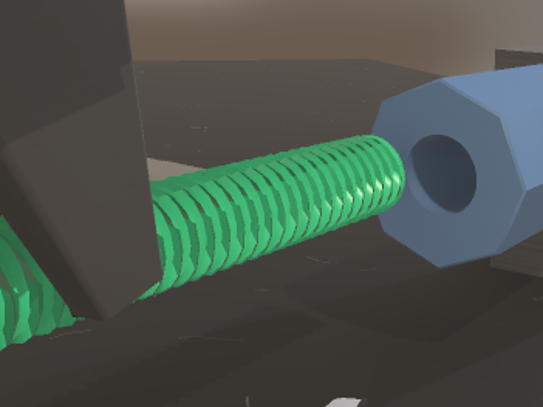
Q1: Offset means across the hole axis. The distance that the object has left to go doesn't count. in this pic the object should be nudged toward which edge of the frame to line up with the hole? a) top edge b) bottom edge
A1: b
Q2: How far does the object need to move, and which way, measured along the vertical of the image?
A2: 5.6 mm toward the bottom
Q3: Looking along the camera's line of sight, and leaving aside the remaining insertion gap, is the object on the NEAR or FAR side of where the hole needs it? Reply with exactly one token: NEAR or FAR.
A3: FAR
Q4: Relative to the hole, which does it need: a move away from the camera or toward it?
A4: toward
